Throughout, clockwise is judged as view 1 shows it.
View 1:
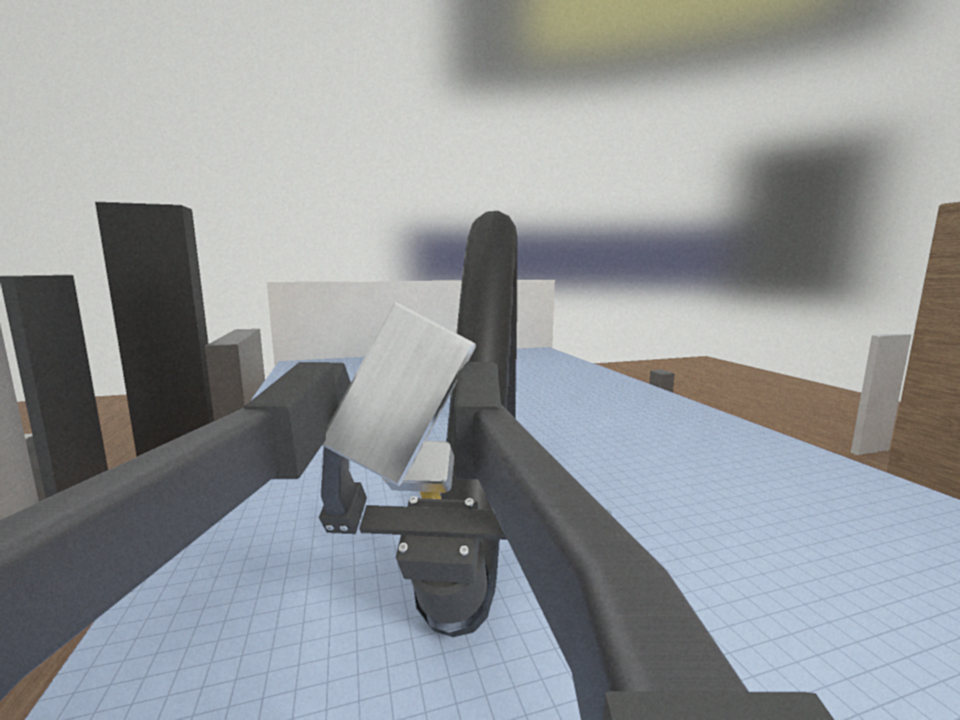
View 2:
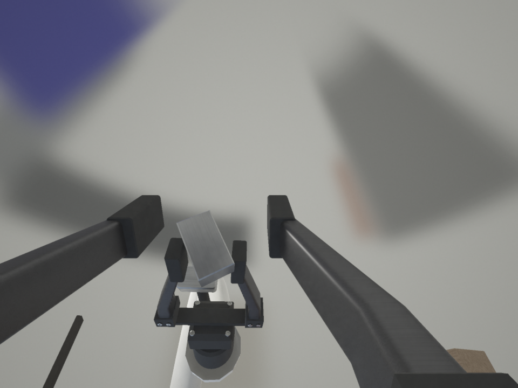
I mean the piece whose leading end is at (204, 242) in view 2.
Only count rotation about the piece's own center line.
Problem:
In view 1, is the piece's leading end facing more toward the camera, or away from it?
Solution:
away
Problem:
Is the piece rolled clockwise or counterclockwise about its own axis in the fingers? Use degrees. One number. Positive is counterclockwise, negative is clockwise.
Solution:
-27.9
